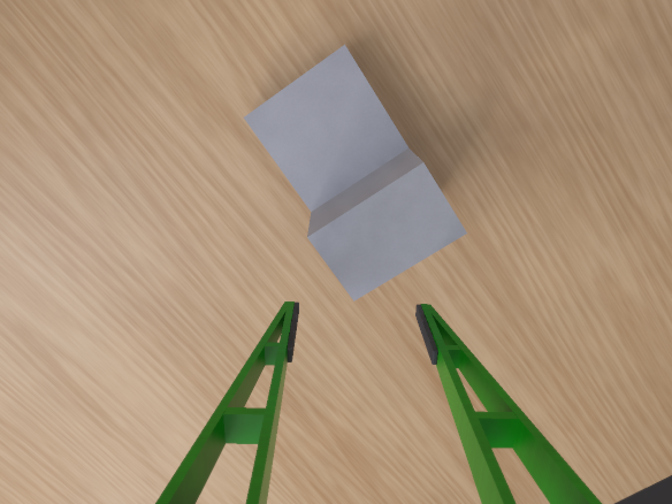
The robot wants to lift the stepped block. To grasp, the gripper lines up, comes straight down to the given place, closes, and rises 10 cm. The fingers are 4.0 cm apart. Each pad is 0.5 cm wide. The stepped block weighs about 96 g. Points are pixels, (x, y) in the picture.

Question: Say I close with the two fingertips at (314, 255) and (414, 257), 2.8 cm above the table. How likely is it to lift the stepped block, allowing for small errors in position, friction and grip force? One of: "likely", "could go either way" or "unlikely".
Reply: unlikely
